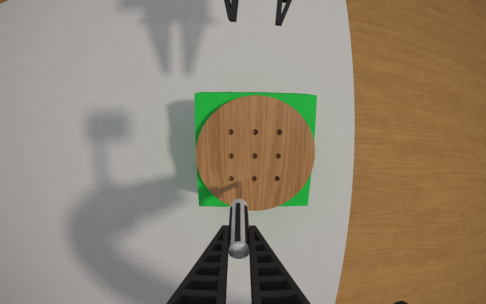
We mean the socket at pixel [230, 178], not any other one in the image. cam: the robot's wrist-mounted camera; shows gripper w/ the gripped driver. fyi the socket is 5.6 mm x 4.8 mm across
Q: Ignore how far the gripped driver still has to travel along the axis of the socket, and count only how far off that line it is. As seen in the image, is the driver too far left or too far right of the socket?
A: Too far right
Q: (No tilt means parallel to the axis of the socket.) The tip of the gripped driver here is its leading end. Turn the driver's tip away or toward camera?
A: away
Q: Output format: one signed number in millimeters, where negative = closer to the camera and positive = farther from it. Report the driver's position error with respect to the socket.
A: 3.9
